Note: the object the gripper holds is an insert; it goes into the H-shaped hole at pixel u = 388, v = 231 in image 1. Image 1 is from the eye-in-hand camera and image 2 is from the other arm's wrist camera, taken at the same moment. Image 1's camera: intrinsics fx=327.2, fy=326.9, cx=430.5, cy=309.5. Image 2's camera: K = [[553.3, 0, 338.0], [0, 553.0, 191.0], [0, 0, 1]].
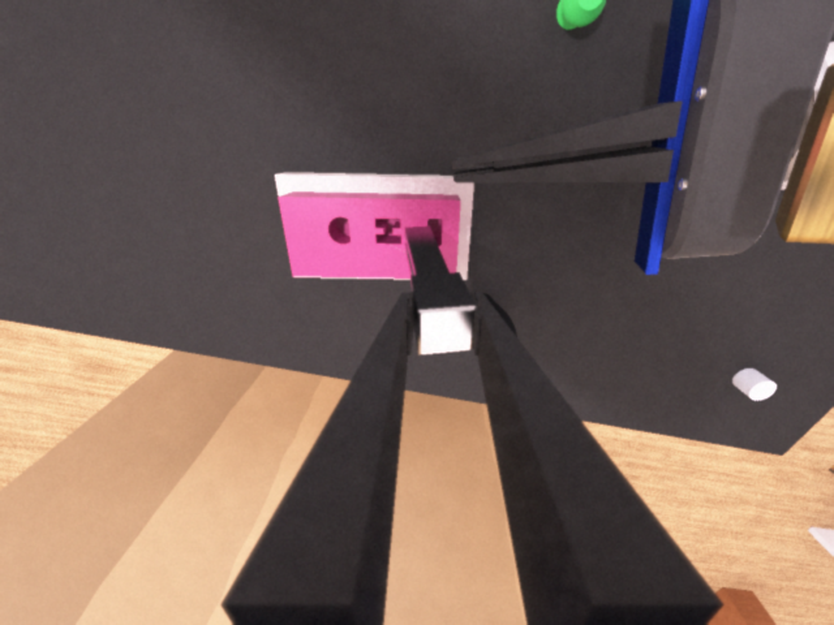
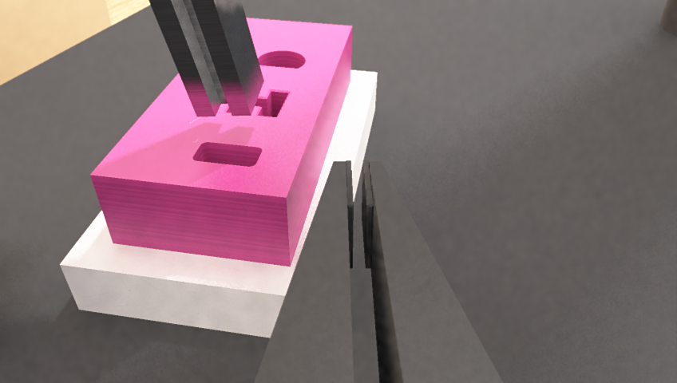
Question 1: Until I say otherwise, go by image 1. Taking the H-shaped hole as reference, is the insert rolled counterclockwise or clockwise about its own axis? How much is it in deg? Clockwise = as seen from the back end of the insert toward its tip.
counterclockwise, 1 deg
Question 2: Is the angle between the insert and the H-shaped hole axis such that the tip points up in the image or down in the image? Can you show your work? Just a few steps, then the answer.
Tip at (417, 238)
50 mm back along its center line: (431, 282)
If it were straight, that would be at (412, 269)
The difference has a component of 14.2 px down in the image
At about 2.17 px/mm, that's 14.2 / 2.17 = 6.5 mm
Its back end leans asin(6.5 / 50) = 7° that way, so its tip points up in the image
=> up
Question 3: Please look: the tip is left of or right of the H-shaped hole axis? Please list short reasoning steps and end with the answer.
Tip at (417, 238), H-shaped hole at (388, 231)
Gap along the axis ≈ 10.2 mm
Pushed straight in, it lands at (417, 234)
Its miss has a component of 29.4 px right
Scale that way ≈ 1.7 px/mm
Offset = 29.4 / 1.7 = 17.3 mm
=> right
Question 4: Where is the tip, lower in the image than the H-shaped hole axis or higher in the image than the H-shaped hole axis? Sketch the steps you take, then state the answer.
Tip at (417, 238), H-shaped hole at (388, 231)
Gap along the axis ≈ 10.2 mm
Pushed straight in, it lands at (417, 234)
Its miss has a component of 2.5 px down in the image
Scale that way ≈ 1.69 px/mm
Offset = 2.5 / 1.69 = 1.5 mm
=> lower
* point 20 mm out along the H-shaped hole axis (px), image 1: (384, 240)
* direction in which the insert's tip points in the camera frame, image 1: [-0.16, -0.56, 0.81]
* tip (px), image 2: (231, 98)
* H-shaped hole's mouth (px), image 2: (258, 101)
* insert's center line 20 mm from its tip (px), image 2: (206, 27)
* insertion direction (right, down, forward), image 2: [-0.01, 0.78, 0.62]
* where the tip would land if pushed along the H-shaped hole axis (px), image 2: (235, 132)
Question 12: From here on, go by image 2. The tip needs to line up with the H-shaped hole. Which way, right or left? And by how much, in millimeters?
right, 7.0 mm
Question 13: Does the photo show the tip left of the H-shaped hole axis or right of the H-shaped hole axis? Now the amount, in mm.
left, 7.0 mm
